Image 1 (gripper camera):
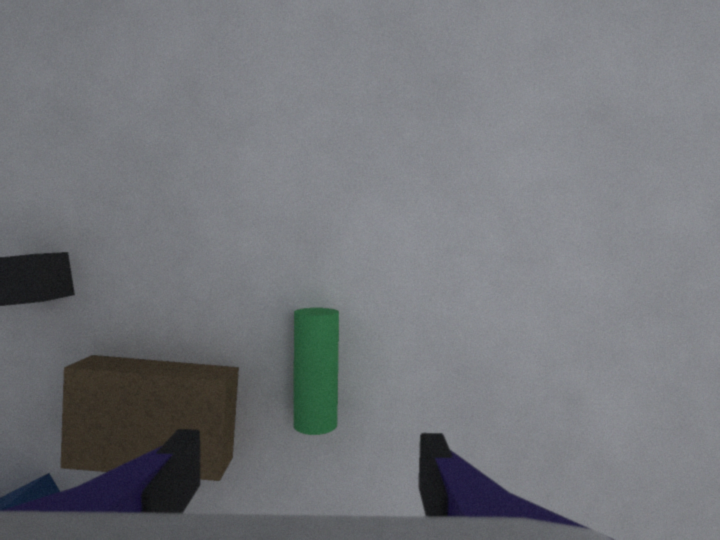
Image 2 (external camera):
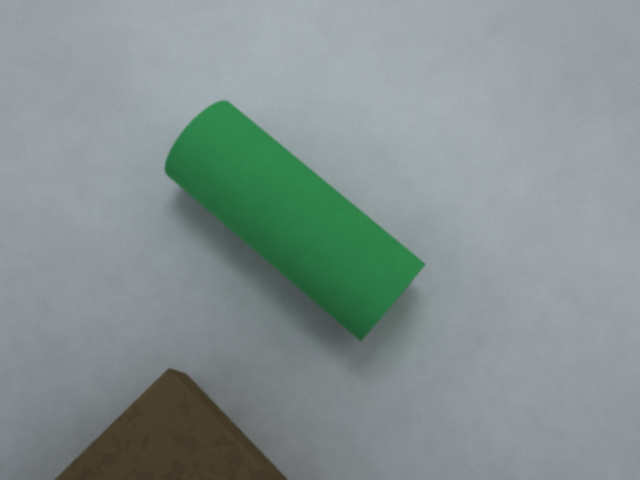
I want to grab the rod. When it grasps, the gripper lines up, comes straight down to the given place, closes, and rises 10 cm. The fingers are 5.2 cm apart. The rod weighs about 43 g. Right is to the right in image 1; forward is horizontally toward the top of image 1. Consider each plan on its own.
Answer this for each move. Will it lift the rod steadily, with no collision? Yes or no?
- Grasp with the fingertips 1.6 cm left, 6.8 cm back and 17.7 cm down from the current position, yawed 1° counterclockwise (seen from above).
Yes
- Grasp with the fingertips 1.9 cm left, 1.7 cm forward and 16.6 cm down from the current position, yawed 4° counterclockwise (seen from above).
No
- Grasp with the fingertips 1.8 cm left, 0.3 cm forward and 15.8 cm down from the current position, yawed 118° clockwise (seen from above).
No
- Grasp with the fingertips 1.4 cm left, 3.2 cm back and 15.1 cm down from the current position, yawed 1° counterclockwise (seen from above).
No
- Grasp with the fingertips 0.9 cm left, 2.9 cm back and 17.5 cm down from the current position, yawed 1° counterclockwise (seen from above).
Yes
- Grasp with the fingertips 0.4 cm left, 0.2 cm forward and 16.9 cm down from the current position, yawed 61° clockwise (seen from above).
No
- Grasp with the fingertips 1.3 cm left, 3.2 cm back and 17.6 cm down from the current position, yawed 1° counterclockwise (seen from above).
Yes
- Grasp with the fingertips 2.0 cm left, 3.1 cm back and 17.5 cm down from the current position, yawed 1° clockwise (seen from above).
Yes
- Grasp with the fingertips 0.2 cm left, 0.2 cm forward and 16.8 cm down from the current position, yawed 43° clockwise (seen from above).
No
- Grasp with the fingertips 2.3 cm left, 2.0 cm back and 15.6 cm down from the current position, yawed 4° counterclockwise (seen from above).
No
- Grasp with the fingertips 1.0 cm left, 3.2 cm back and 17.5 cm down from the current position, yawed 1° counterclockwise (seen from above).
Yes
